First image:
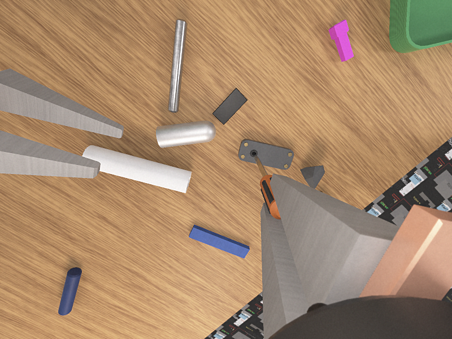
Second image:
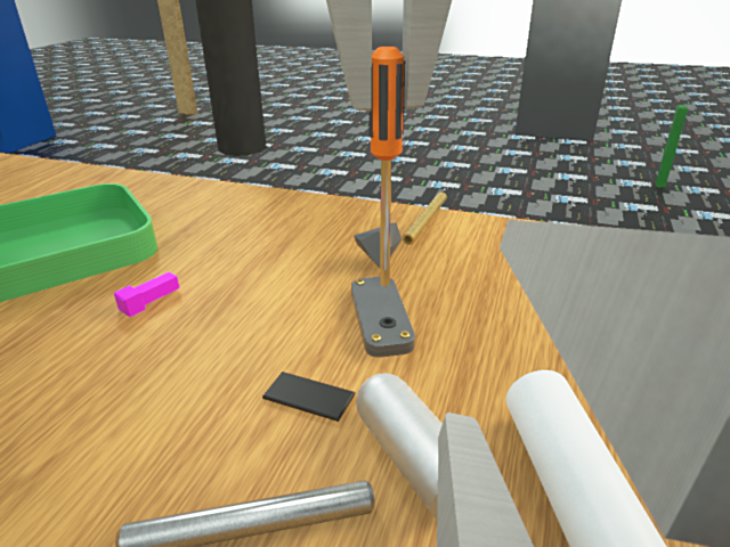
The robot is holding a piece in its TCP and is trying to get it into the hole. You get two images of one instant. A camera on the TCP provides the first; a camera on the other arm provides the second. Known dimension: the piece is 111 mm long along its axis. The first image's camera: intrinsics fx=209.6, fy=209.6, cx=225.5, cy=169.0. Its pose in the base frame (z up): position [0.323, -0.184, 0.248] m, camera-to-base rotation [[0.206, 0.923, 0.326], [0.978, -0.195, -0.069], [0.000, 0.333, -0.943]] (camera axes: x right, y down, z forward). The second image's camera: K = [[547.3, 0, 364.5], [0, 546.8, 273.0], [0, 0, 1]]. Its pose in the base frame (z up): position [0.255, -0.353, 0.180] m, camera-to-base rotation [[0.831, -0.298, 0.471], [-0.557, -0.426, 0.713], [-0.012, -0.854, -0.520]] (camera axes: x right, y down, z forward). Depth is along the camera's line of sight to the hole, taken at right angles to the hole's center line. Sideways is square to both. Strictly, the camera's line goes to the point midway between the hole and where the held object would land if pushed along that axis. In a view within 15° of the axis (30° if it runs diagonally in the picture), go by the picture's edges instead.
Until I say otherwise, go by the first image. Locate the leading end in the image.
(256, 157)

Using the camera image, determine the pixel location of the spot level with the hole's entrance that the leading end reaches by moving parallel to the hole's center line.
(253, 151)

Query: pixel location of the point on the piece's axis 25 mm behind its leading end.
(259, 164)

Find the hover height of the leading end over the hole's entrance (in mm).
24.0

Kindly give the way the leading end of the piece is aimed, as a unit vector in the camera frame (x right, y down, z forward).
[0.00, -0.33, 0.94]

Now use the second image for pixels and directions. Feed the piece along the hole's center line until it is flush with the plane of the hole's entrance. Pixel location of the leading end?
(384, 323)

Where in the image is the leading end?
(385, 284)

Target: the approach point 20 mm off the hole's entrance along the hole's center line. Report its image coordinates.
(388, 289)

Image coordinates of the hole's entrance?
(387, 321)

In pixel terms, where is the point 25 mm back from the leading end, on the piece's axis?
(385, 240)

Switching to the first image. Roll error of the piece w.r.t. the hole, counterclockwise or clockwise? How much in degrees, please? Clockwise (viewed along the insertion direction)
Can't tell exactly from this view: somewhere between 19° clockwise and 19° counterclockwise. I'd look again from closer, or from another side.

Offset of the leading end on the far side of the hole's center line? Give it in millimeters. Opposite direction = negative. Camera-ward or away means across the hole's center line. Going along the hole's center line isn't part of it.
-2.1

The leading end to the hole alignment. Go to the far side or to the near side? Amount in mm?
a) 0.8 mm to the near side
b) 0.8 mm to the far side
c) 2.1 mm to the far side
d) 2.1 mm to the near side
c

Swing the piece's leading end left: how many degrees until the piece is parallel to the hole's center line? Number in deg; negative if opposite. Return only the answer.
0

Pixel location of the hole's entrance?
(254, 153)
